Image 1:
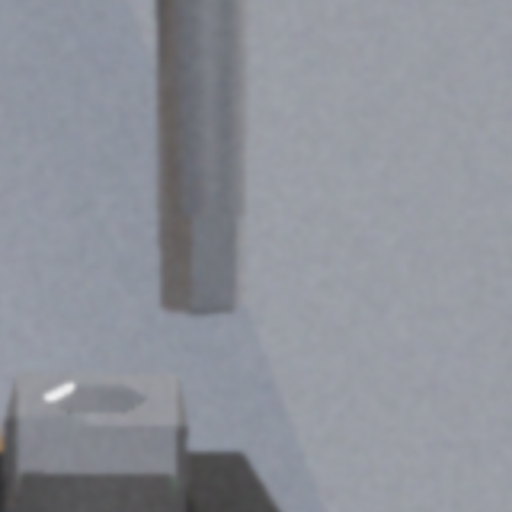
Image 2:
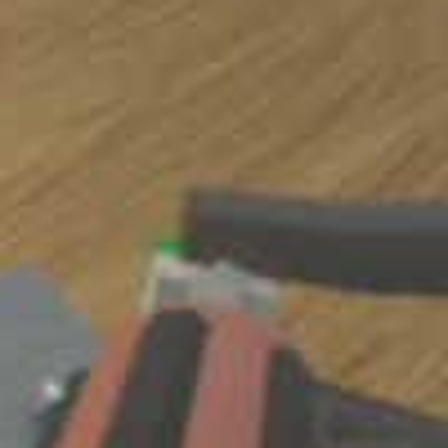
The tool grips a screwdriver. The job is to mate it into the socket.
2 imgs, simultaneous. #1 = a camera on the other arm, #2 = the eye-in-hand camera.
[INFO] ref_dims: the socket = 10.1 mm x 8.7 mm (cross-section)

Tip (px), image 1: [202, 310]
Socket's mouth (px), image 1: [96, 397]
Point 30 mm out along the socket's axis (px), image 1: [98, 112]
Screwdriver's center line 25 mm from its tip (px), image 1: [201, 64]
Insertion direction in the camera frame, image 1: [0.00, 0.96, 0.29]
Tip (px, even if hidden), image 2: [223, 293]
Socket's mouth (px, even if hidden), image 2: [202, 349]
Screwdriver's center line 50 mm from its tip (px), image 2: [196, 426]
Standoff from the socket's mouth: 9.7 mm
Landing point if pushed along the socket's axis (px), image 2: [218, 273]
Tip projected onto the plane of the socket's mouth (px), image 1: [199, 397]
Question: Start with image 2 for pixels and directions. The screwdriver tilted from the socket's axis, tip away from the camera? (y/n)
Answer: Yes
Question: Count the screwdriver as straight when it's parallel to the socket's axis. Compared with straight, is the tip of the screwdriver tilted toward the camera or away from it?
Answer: The tip is tilted 2° away from the camera.
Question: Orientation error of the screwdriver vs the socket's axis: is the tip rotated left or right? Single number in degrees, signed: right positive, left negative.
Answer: 7
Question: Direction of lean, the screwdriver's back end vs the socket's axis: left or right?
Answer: Left
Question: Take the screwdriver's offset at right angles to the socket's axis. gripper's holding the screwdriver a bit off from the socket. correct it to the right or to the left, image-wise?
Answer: to the left
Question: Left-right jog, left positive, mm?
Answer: 4.4 mm
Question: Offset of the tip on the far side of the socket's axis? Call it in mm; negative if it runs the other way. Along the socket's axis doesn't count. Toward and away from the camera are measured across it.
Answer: -10.1
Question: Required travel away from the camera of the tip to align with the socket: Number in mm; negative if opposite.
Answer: 10.1
